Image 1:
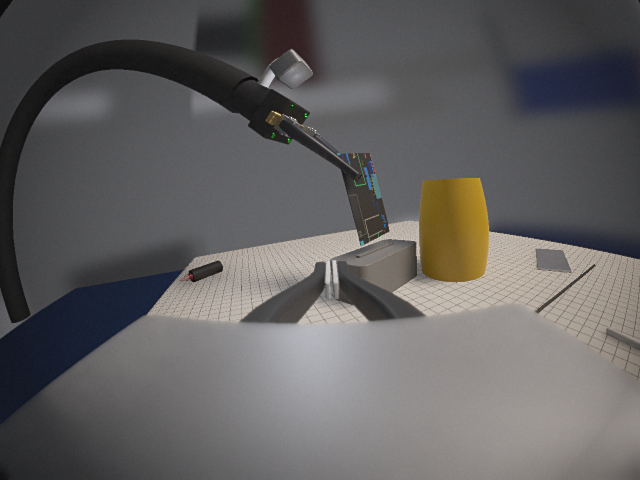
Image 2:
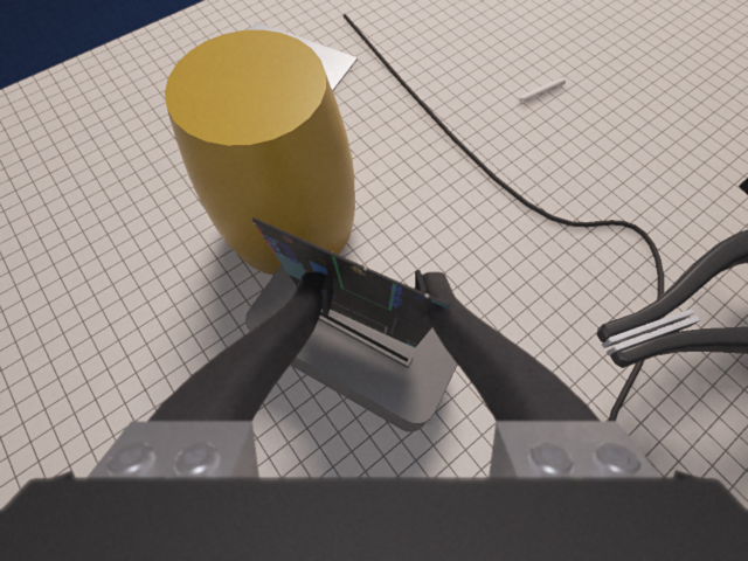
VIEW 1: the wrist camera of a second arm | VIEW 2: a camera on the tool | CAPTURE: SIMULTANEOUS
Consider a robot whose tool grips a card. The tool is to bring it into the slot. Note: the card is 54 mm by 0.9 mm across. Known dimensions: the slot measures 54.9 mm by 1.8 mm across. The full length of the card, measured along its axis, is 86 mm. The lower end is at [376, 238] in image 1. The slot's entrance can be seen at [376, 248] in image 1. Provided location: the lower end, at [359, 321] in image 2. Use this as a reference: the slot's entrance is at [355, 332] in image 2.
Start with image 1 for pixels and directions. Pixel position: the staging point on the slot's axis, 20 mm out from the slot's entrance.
[374, 228]
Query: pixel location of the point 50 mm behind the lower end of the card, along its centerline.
[364, 188]
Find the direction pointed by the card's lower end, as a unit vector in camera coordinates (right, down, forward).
[0.26, 0.96, 0.13]
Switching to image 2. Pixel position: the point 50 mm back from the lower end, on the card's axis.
[354, 295]
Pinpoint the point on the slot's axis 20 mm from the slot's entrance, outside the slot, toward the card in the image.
[353, 317]
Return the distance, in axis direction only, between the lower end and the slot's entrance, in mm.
10.6 mm
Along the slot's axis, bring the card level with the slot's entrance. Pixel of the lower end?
[360, 329]
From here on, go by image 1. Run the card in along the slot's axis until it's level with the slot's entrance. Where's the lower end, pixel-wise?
[377, 248]
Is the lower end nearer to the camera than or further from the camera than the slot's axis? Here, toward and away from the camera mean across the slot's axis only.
Nearer
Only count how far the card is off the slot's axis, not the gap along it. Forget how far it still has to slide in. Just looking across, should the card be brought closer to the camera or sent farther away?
farther away
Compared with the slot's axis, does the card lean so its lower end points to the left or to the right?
Right
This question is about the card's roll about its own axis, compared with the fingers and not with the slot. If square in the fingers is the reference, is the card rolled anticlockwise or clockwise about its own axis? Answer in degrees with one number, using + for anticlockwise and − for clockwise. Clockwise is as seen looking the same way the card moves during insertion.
-25
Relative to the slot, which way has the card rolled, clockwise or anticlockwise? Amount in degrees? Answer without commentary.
Anticlockwise, 4 degrees
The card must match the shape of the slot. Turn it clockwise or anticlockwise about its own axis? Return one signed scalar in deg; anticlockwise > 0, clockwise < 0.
-4
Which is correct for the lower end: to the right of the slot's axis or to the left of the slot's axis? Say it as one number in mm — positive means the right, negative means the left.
+1.1
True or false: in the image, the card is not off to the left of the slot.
True
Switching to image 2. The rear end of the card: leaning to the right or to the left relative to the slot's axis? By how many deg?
Left, 1 degree
